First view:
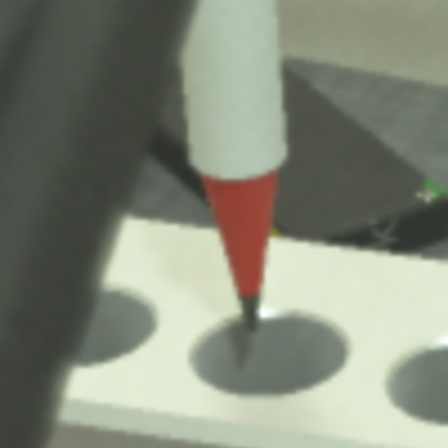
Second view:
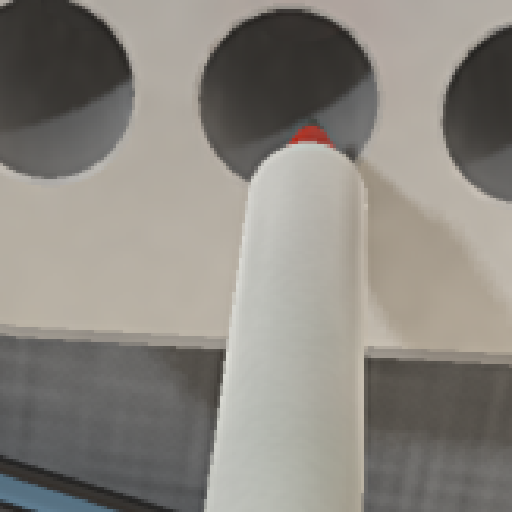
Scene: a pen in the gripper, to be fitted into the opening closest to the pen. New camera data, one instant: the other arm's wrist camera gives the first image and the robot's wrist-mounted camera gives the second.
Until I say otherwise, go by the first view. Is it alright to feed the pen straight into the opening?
Yes. It's lined up and straight, so slide it straight in.
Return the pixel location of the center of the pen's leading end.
[252, 330]
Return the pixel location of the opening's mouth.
[270, 352]
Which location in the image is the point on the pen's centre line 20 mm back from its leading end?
[237, 146]
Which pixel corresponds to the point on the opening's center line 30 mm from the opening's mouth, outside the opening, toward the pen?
[248, 71]
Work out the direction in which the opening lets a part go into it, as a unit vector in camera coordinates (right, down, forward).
[-0.05, 0.86, 0.50]
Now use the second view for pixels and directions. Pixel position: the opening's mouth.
[287, 103]
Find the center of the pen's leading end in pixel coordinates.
[312, 123]
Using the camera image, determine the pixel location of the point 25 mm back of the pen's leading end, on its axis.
[305, 230]
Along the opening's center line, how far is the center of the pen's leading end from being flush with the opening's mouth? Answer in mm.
1.5 mm
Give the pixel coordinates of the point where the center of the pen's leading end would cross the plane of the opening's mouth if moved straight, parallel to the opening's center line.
[313, 118]
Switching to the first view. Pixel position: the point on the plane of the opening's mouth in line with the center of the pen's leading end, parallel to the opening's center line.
[253, 343]
